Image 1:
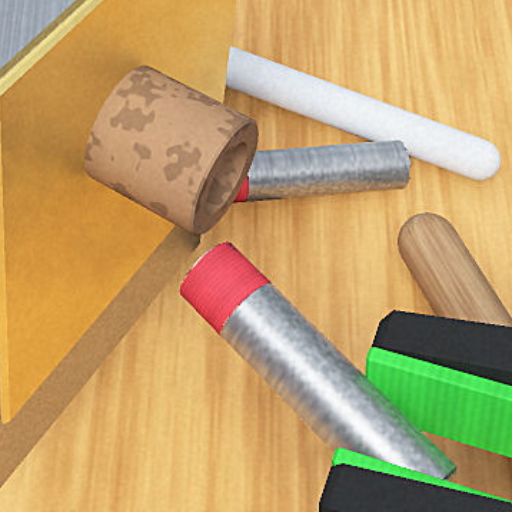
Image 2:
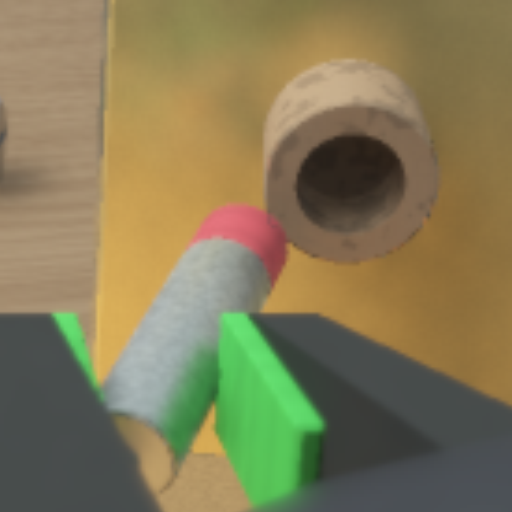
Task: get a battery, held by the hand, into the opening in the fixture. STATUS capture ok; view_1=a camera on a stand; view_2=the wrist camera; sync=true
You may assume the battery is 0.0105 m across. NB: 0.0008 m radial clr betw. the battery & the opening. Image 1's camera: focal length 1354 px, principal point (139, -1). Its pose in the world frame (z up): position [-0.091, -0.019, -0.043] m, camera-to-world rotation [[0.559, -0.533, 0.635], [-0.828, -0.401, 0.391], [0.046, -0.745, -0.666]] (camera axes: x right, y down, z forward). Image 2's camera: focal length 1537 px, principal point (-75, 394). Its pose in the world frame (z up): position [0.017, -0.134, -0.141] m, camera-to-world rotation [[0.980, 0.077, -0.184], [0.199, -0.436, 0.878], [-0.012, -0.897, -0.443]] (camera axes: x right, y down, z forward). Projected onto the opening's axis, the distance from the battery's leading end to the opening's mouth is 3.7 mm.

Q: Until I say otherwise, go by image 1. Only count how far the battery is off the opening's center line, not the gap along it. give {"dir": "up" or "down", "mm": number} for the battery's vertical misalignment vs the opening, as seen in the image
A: {"dir": "down", "mm": 13}
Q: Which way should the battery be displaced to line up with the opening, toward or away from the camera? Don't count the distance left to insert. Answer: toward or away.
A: away
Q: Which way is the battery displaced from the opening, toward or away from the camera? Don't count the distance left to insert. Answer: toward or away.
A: toward
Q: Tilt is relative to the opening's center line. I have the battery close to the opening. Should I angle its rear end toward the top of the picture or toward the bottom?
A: Top
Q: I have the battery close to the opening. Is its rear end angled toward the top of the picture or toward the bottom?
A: Bottom
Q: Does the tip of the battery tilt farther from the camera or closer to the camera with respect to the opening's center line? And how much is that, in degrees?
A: farther, 1 degree
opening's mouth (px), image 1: (226, 178)
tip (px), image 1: (204, 266)
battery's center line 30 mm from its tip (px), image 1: (354, 419)
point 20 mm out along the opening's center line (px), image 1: (345, 241)
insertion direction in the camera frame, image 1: [-0.83, -0.40, 0.39]
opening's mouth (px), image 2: (350, 185)
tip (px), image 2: (243, 243)
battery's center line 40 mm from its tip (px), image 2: (135, 434)
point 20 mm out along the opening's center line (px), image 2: (358, 246)
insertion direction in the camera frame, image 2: [0.20, -0.44, 0.88]
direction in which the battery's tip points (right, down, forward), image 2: [0.41, -0.53, 0.74]
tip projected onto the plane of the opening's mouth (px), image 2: (244, 232)
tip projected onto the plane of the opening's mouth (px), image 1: (183, 254)
